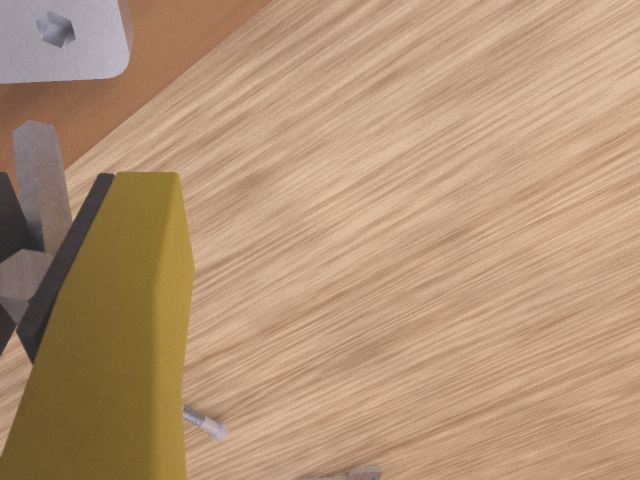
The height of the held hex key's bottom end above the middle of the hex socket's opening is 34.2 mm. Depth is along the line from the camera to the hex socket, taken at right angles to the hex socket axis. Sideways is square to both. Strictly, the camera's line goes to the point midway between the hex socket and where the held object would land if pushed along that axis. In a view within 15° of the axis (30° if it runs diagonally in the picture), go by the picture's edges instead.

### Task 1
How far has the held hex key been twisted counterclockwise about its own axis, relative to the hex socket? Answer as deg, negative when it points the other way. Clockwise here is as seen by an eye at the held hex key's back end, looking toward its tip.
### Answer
0
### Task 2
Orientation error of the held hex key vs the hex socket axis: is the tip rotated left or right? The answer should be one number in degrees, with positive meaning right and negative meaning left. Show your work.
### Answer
Tip at (35, 134)
20 mm back along its center line: (46, 216)
If it were straight, that would be at (9, 208)
The difference has a component of 38.0 px right
At about 7.14 px/mm, that's 38.0 / 7.14 = 5.3 mm
Its back end leans asin(5.3 / 20) = 15° that way, so its tip points left
Answer: -15
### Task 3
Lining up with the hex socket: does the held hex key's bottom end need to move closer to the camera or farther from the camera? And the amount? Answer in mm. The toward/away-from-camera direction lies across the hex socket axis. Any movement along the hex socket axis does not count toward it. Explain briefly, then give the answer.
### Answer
Tip at (35, 134), hex socket at (56, 30)
Gap along the axis ≈ 34.2 mm
Pushed straight in, it lands at (67, 47)
Its miss has a component of 10.8 px farther from the camera
Scale that way ≈ 4.05 px/mm
Offset = 10.8 / 4.05 = 2.7 mm
Answer: 2.7 mm closer
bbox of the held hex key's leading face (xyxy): [16, 121, 54, 148]
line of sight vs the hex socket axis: 28 degrees
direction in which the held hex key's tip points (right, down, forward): [-0.37, -0.75, 0.54]
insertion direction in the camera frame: [-0.15, -0.70, 0.70]
